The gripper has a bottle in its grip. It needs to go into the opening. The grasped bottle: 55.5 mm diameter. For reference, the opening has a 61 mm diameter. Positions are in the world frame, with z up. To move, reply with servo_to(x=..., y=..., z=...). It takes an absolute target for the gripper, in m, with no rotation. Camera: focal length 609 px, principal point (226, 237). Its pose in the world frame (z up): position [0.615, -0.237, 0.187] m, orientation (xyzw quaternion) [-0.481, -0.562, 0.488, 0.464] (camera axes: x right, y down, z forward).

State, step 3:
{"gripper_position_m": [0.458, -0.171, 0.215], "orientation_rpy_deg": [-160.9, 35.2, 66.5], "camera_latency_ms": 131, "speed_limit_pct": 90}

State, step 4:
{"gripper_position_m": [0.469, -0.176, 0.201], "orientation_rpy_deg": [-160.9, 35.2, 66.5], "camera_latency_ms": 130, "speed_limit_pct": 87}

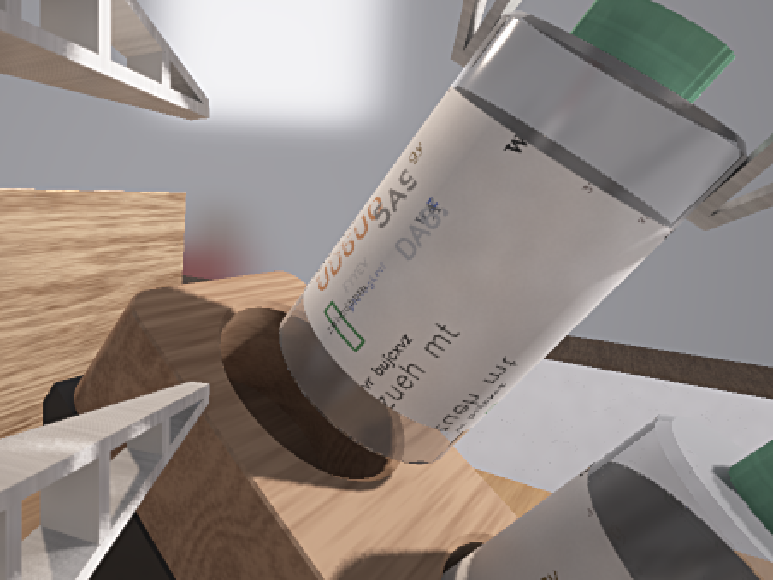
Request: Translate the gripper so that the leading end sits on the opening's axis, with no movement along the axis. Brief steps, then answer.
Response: Now at [0.469, -0.176, 0.201]
Move by [-0.002, -0.008, 0.006]
x: 0.469 - 0.002 = 0.467
y: -0.176 - 0.008 = -0.184
z: 0.201 + 0.006 = 0.207
Answer: servo_to(x=0.467, y=-0.184, z=0.207)
